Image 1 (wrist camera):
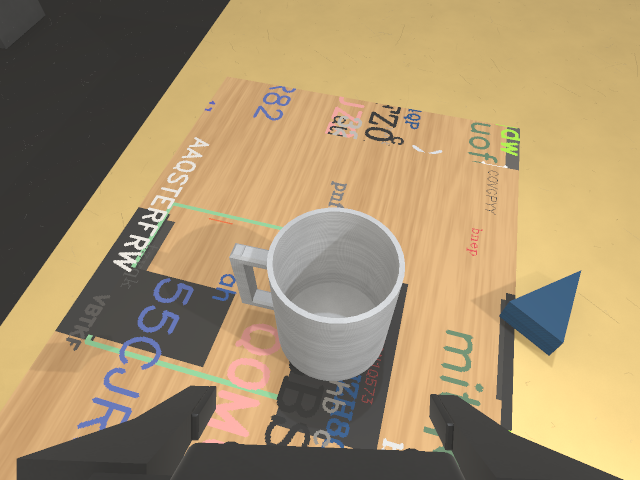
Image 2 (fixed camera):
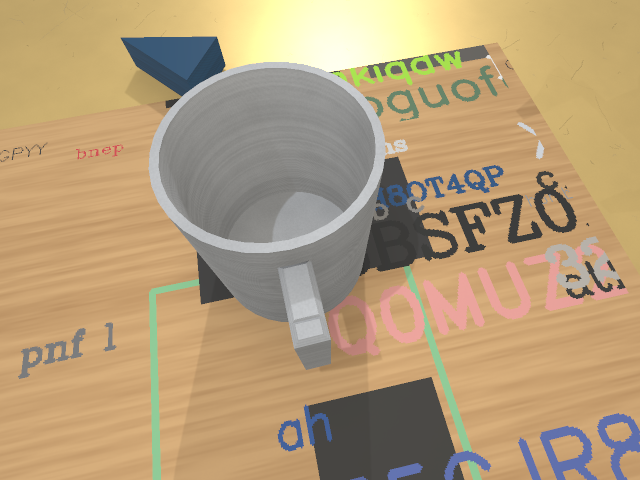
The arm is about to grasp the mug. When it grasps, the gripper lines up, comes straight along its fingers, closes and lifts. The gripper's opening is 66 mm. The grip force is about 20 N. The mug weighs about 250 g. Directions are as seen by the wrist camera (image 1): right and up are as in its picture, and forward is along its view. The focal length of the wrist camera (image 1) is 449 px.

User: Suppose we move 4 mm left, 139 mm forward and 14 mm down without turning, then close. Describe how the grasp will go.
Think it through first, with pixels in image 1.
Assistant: Open fingertips: (262, 340) and (368, 344)
Their height above the table: 66 mm
Way in: clear.
The fingers overlap it by 6 mm from their tips.
They only catch its edge, so the first finger pushes it aside.
Answer: A finger catches its edge, and pushes it aside.

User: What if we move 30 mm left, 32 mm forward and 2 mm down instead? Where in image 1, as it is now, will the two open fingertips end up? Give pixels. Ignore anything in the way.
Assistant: (158, 371) and (331, 378)

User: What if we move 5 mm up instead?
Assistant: (216, 382) and (429, 390)
